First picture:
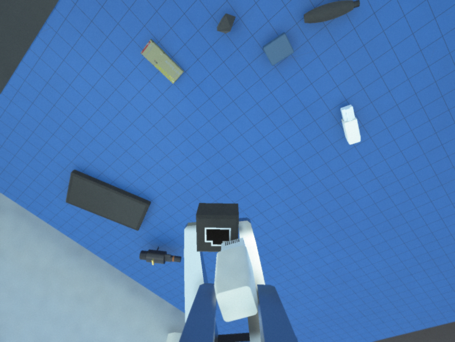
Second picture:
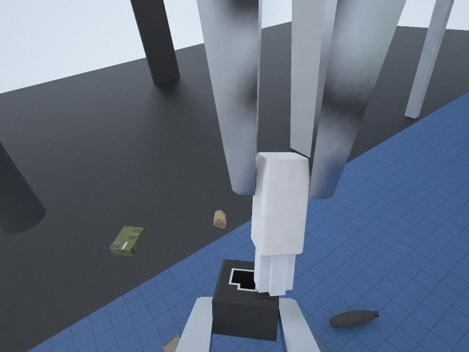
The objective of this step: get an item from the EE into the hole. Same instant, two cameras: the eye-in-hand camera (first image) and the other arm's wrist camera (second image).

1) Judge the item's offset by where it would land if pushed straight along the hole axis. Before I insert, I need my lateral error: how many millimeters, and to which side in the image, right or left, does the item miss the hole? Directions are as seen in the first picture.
8.6 mm, right
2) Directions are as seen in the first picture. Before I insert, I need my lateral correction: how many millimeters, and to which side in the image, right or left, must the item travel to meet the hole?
8.6 mm, left
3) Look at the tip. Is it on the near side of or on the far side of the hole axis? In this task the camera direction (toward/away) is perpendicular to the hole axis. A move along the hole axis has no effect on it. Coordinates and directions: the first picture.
Far side
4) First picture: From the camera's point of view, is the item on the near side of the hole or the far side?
The far side.
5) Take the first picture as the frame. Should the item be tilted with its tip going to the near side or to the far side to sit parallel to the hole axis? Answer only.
Near side
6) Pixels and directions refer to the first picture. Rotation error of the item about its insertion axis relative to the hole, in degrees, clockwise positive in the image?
-17
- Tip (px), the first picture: [233, 245]
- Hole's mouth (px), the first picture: [217, 235]
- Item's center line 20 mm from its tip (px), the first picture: [234, 266]
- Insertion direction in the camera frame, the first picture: [0.01, -0.29, 0.96]
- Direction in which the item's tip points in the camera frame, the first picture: [0.00, -0.19, 0.98]
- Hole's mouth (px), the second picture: [248, 277]
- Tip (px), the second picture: [272, 285]
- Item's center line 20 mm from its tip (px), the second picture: [276, 231]
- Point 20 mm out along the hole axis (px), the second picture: [250, 230]
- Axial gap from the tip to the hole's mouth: 2.1 mm
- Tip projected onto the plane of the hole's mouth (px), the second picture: [272, 290]
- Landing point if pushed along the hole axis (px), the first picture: [233, 243]
